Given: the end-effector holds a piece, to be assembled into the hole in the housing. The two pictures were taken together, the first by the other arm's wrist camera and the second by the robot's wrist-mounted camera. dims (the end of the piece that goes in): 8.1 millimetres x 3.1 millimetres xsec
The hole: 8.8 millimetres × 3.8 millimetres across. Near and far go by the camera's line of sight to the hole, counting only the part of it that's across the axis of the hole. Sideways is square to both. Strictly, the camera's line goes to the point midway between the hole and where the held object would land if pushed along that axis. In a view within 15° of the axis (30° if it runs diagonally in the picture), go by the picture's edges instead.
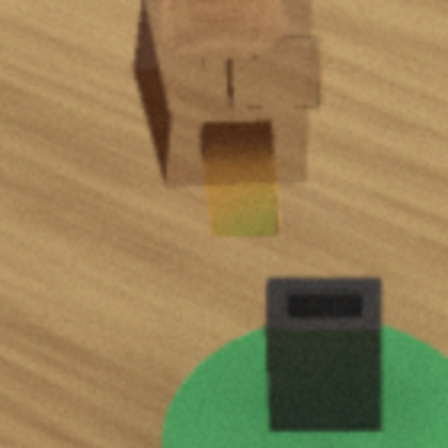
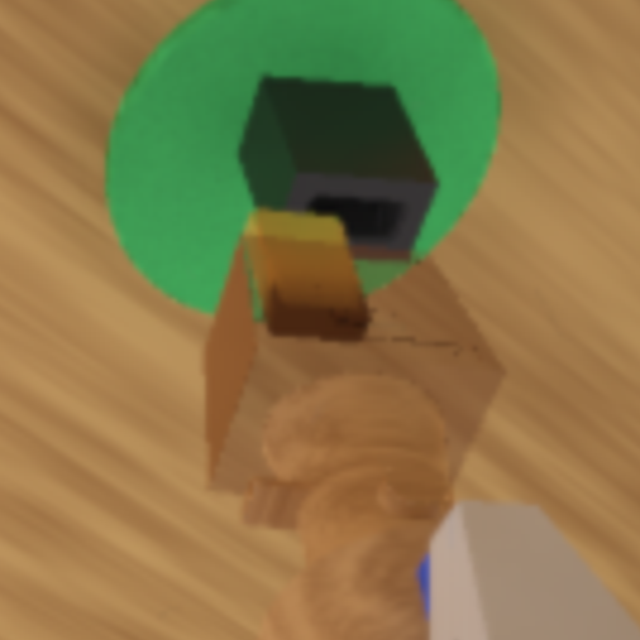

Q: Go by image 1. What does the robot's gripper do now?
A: Tilt the piece's tail end 2° right, pivoting on its leading end. Shift the piece 8.6 mm right and 4.1 mm to the near side. Then slide it straight in.
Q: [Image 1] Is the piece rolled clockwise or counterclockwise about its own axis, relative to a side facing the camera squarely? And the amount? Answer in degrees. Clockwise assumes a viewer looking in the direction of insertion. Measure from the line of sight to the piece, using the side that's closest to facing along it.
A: Clockwise, 7°
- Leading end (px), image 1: (246, 228)
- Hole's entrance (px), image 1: (323, 303)
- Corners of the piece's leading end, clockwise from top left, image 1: (213, 220), (279, 218), (278, 235), (212, 237)
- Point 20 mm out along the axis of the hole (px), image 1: (321, 177)
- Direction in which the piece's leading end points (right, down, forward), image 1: [0.07, 0.76, 0.64]
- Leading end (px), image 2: (291, 228)
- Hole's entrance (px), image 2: (353, 219)
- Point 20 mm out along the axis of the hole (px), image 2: (404, 348)
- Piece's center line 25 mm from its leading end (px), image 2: (341, 397)
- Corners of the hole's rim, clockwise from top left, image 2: (313, 197), (406, 204), (392, 240), (301, 233)
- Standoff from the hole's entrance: 8.6 mm
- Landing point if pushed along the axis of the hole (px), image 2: (272, 175)
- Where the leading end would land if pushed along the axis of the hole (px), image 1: (248, 280)
